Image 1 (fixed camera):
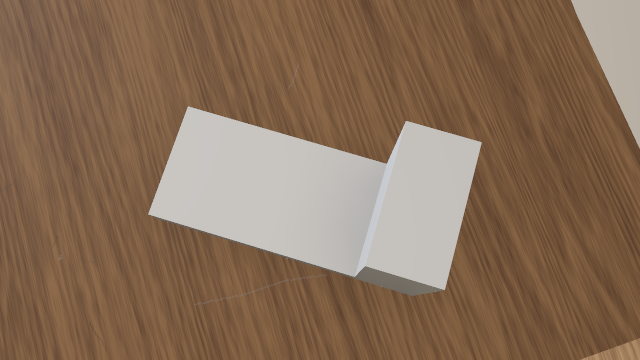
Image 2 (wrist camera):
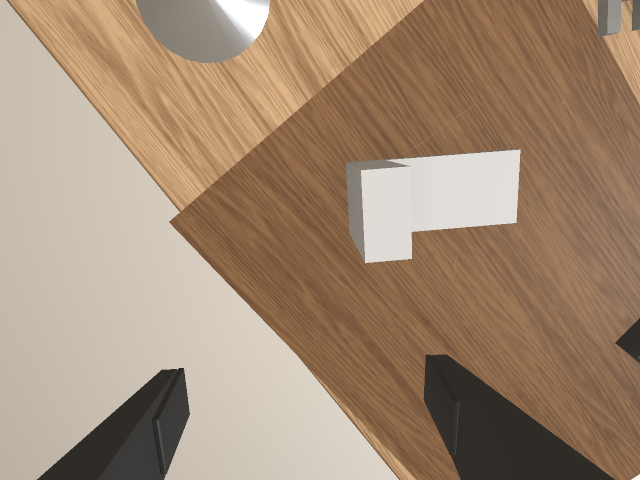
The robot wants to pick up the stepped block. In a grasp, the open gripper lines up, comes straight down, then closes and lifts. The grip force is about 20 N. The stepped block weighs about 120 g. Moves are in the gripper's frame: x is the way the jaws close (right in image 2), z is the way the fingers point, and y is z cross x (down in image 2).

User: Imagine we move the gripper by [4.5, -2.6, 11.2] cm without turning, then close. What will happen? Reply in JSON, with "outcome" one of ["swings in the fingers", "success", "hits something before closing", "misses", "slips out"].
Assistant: {"outcome": "misses"}
